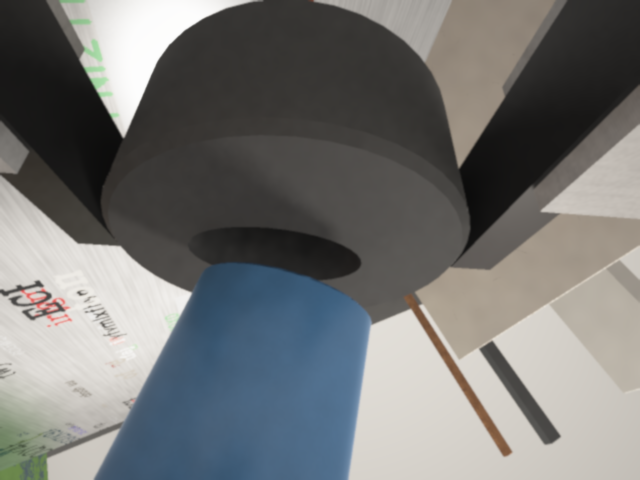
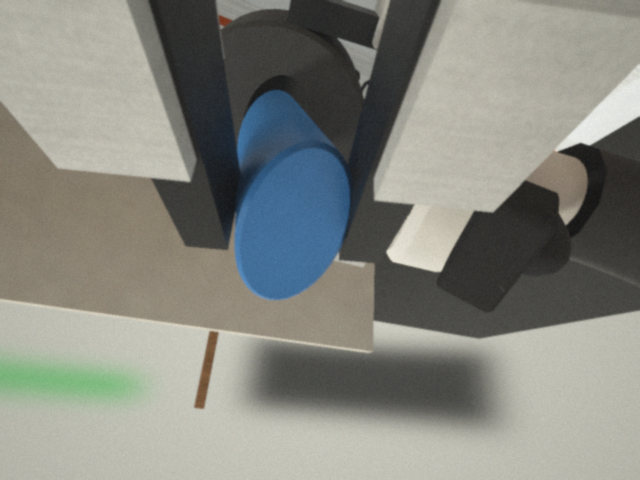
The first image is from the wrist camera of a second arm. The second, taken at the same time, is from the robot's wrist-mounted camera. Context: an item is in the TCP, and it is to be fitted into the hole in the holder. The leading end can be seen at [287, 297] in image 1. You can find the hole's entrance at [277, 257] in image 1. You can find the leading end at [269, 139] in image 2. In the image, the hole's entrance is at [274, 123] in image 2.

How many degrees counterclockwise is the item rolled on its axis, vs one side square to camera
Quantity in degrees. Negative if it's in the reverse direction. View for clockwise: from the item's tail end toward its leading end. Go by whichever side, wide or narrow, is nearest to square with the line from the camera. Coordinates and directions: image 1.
1.9

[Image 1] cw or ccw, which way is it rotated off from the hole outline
ccw

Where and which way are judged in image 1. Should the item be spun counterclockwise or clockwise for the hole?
Clockwise

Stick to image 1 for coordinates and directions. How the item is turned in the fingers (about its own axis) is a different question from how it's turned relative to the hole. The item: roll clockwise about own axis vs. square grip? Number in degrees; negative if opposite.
13.0

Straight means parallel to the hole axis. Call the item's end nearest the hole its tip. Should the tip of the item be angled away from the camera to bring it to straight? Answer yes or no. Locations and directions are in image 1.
no

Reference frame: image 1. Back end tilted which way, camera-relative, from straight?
Toward the camera.

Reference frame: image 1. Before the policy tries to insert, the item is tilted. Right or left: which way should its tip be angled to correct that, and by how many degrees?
Left, 12.3 degrees

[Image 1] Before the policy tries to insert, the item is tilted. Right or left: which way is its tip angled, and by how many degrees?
Right, 12.3 degrees

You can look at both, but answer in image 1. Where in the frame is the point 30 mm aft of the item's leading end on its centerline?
[241, 439]

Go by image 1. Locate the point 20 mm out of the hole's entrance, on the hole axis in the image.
[269, 340]

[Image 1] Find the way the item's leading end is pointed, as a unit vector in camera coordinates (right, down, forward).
[0.22, -0.75, 0.63]

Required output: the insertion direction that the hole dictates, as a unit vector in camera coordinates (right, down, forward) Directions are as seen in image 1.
[0.03, -0.86, 0.51]

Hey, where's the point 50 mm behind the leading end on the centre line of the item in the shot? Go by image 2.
[280, 179]

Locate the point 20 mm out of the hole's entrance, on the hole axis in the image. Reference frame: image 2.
[268, 142]

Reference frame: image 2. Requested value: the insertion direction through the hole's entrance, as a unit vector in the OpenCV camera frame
[0.01, -0.63, 0.78]

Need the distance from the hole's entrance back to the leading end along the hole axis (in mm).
10 mm

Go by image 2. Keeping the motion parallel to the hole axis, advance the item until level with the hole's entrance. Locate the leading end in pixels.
[271, 130]

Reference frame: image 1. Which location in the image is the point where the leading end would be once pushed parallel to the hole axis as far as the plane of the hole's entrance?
[290, 259]

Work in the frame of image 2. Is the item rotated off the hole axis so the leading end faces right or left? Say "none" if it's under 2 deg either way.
Left

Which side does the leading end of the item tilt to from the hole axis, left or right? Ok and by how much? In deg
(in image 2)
Left, 7.4 deg

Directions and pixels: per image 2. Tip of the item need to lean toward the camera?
Yes

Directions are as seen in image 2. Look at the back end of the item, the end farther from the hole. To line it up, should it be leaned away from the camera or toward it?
Away
